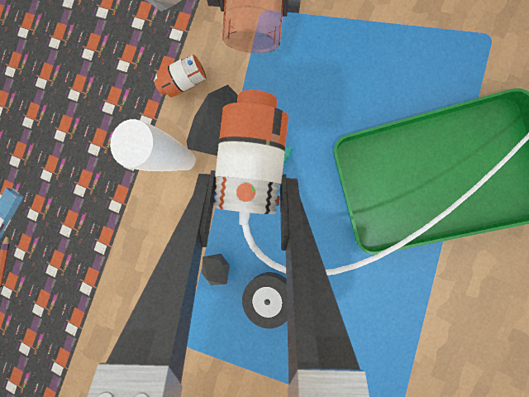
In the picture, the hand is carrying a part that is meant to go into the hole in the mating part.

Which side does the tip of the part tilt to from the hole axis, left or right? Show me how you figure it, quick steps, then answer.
Tip at (257, 96)
50 mm back along its center line: (244, 210)
If it were straight, that would be at (248, 210)
The difference has a component of 3.9 px left
At about 2.26 px/mm, that's 3.9 / 2.26 = 1.7 mm
Its back end leans asin(1.7 / 50) = 2° that way, so its tip points right
Answer: right
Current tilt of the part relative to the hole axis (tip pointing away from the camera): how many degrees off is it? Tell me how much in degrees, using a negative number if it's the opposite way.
6
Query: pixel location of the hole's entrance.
(251, 42)
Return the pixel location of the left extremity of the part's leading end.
(238, 94)
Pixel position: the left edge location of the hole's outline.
(227, 40)
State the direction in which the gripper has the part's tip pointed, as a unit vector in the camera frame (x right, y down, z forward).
[0.11, -0.99, 0.02]
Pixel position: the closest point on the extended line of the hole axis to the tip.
(247, 95)
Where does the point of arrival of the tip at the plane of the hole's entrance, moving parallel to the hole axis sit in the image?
(261, 45)
